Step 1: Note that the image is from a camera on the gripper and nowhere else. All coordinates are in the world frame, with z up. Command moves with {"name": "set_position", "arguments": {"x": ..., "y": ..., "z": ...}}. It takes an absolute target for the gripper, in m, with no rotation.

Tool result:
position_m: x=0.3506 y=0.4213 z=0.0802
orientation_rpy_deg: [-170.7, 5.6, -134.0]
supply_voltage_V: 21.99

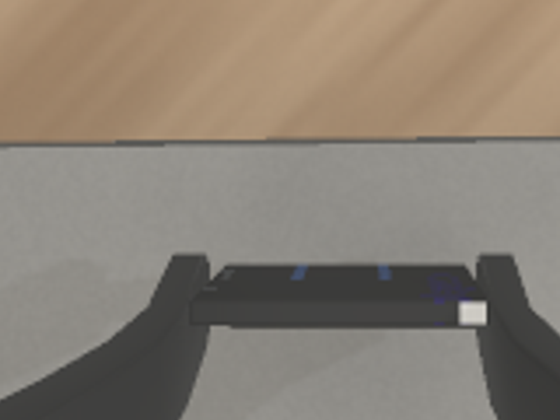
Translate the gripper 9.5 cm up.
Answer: {"name": "set_position", "arguments": {"x": 0.3506, "y": 0.4213, "z": 0.1752}}
